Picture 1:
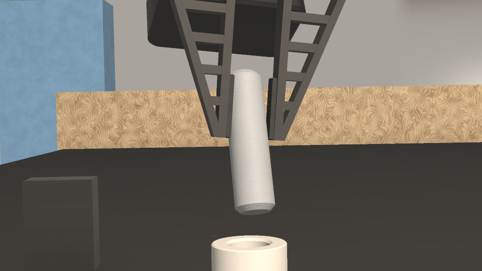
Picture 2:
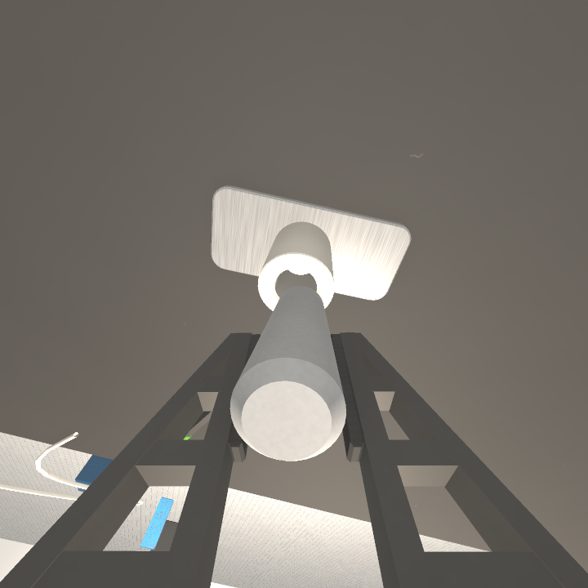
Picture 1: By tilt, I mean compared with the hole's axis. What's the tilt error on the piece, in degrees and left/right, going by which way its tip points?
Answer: 5° right
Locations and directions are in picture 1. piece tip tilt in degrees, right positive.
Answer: 5
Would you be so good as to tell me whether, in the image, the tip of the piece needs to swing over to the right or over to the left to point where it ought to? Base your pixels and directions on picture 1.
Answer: It needs to swing 5° over to the left.
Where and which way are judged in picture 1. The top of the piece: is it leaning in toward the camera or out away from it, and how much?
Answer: Out away from the camera, 19 degrees
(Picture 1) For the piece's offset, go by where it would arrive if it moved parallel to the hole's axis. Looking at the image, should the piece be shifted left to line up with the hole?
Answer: Yes
